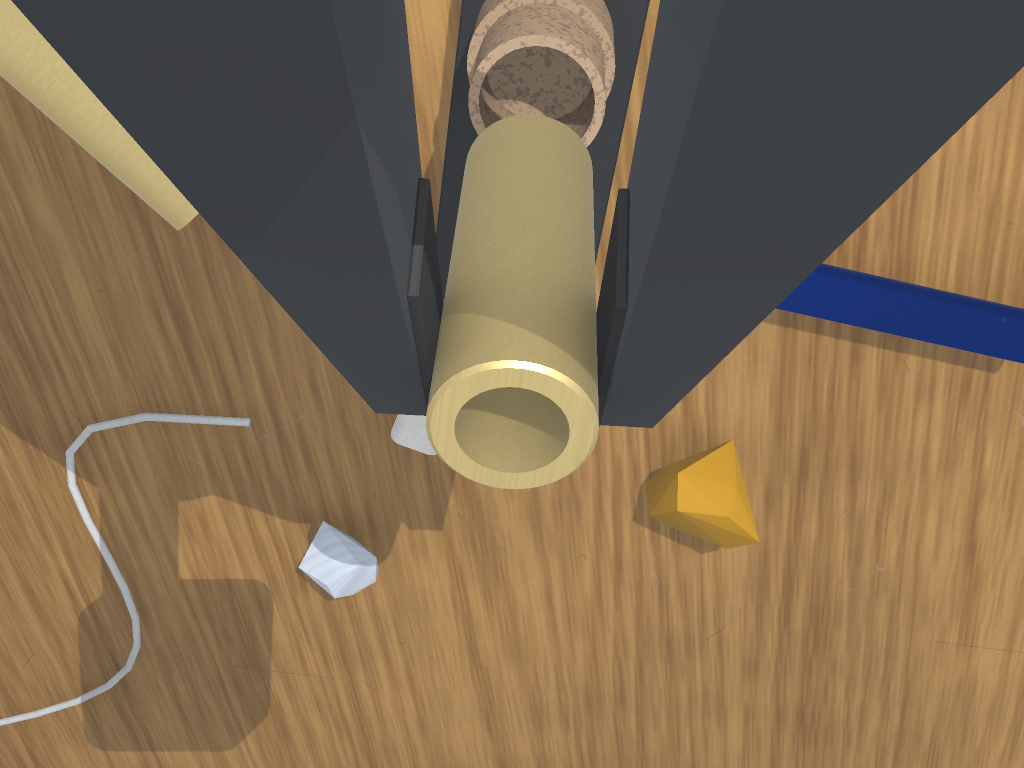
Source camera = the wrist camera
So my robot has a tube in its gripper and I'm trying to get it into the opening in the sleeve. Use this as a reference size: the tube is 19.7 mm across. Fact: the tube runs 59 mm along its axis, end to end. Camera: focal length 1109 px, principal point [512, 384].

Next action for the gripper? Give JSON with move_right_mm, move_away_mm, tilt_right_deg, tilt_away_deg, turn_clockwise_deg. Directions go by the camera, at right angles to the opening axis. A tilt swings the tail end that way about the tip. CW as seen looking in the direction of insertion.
{"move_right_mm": 0.0, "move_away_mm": -0.3, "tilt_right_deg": -1, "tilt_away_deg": -5, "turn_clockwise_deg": 0}
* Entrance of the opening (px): [536, 103]
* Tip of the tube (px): [528, 173]
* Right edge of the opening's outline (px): [594, 110]
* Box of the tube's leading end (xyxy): [465, 114, 592, 227]
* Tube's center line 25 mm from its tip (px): [522, 263]
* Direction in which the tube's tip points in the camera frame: [0.04, -0.64, 0.77]
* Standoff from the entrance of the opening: 28.9 mm
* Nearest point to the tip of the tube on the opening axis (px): [529, 171]
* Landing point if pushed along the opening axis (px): [536, 105]
